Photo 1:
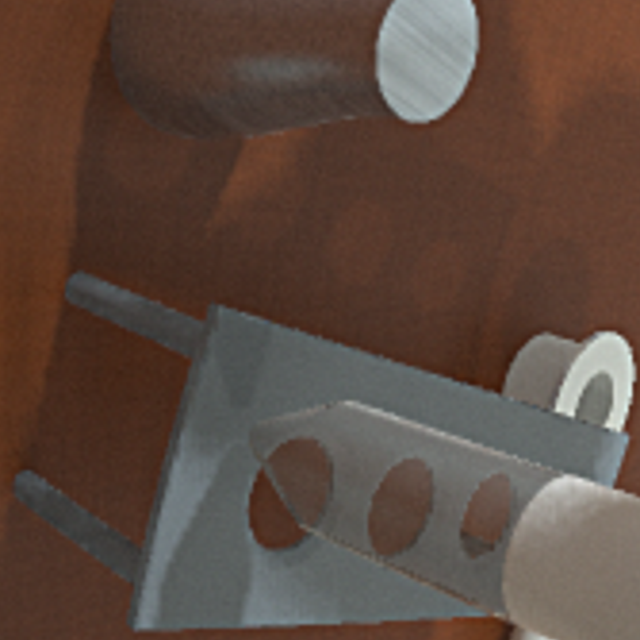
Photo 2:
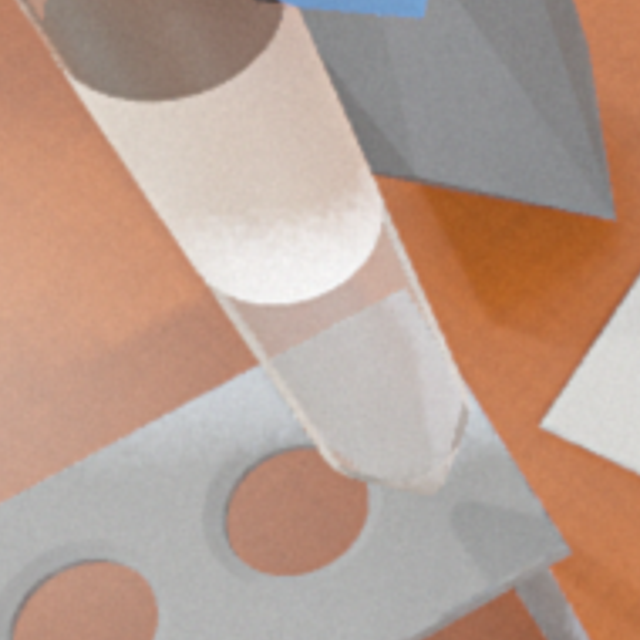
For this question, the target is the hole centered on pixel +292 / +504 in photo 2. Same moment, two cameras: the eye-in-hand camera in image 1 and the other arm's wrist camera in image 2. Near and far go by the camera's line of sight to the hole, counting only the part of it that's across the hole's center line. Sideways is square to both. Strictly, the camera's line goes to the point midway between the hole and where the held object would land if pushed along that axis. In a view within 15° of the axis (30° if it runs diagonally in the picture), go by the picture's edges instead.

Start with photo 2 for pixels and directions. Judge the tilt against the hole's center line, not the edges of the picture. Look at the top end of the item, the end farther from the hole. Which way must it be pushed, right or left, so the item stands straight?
Left
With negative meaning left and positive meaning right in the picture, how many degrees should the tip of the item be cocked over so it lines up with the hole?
2°
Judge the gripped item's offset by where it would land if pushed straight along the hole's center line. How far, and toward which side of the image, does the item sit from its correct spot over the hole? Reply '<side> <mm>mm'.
right 14mm
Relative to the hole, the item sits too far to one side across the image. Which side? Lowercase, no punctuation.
right
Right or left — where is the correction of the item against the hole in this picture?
Left
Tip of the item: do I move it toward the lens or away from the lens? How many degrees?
Toward the lens, 2°
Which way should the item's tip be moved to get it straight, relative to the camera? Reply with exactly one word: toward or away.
toward
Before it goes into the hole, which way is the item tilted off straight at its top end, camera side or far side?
Camera side
